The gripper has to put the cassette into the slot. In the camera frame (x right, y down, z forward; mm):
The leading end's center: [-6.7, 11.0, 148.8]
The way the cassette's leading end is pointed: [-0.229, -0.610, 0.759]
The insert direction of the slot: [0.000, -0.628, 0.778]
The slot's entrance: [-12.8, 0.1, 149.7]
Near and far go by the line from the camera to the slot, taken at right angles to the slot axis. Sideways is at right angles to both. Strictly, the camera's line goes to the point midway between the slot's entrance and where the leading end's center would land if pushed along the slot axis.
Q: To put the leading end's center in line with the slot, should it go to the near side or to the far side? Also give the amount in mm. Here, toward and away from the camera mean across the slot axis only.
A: Near side, 7 mm
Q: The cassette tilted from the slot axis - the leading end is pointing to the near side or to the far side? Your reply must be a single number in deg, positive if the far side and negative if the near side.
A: 1
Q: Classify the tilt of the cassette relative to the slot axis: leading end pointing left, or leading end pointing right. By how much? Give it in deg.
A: Left, 13°
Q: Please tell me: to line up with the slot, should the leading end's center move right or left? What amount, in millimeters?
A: Left, 7 mm
